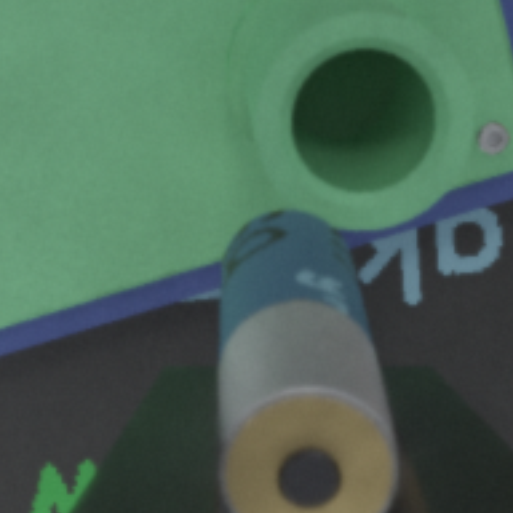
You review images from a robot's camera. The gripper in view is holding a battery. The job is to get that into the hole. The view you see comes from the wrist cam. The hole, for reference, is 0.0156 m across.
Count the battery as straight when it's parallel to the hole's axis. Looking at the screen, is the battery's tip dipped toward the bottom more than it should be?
No

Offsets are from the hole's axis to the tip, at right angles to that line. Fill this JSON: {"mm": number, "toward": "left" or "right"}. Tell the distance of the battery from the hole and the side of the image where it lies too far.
{"mm": 8, "toward": "left"}

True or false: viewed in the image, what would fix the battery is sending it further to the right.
True

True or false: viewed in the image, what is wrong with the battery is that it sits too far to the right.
False

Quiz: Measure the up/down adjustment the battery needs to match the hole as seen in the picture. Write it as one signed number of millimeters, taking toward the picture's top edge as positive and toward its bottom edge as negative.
+16 mm

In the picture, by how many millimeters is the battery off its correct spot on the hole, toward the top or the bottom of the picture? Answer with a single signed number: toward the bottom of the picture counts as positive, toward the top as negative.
+16 mm

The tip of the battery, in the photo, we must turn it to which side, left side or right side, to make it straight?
left

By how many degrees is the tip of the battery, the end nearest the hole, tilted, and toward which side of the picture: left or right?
2° to the right
